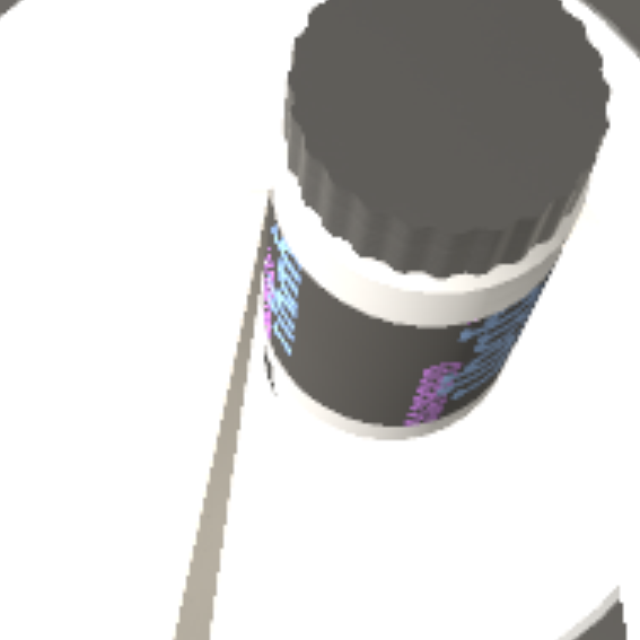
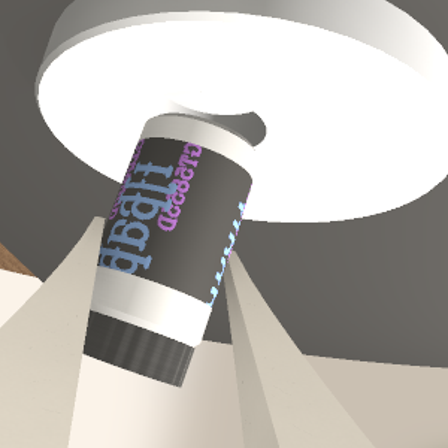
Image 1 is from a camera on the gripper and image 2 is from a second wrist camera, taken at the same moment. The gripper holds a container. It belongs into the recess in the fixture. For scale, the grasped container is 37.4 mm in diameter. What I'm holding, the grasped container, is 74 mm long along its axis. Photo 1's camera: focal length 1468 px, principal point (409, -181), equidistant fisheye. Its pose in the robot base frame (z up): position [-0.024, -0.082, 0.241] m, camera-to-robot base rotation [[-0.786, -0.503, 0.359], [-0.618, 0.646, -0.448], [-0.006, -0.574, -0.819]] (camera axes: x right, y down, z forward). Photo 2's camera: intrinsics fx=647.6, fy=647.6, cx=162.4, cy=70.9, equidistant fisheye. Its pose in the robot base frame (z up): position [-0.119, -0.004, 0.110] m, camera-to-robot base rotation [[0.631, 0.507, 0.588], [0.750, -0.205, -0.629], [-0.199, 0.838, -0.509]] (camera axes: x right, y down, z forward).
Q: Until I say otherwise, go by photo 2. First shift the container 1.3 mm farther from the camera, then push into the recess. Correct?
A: Not yet. That move goes the wrong way. Swing the container's rear end 7.6 degrees right and 4.5 degrees closer to the camera, pivoting on its leading end. Move the container 1.3 mm closer to the camera. Then slide it straight in.

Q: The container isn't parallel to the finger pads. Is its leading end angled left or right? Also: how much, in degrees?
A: 6.8 degrees right

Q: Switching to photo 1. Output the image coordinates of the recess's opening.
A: (392, 342)

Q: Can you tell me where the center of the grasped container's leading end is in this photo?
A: (385, 327)

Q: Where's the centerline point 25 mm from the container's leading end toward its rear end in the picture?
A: (403, 263)

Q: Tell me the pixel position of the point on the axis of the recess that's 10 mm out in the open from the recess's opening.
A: (391, 325)

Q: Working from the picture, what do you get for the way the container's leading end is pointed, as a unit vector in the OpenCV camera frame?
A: [-0.11, 0.65, 0.75]

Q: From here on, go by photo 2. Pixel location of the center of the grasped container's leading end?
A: (203, 139)

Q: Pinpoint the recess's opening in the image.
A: (203, 124)

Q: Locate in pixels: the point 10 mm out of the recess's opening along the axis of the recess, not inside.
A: (197, 153)

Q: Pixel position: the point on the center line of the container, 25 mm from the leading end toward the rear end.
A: (177, 212)

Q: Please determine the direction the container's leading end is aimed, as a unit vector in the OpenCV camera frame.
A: [0.33, -0.84, 0.43]

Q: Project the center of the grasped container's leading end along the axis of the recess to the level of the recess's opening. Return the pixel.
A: (205, 126)

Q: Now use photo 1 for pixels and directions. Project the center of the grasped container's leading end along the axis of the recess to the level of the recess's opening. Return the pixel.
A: (385, 335)
